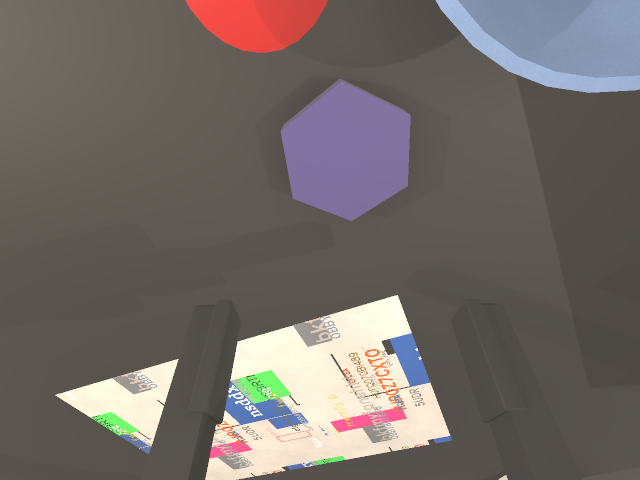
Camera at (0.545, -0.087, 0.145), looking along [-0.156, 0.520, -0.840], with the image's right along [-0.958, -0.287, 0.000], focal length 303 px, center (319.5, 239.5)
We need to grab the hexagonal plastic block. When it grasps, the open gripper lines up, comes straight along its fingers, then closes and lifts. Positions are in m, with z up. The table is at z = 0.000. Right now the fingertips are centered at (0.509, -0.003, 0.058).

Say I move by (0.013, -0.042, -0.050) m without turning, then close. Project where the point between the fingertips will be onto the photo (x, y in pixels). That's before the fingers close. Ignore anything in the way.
(342, 162)

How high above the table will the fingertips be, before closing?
0.008 m

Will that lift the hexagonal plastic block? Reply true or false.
true

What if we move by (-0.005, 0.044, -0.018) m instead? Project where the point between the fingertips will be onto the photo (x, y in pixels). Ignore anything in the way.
(325, 344)

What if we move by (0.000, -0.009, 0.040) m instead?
(368, 398)

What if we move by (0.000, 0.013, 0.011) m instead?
(338, 354)

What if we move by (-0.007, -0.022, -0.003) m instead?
(382, 267)

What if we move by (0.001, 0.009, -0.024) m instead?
(335, 287)

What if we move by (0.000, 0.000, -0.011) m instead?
(345, 292)

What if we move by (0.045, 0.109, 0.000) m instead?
(206, 426)

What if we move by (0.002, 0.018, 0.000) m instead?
(329, 338)
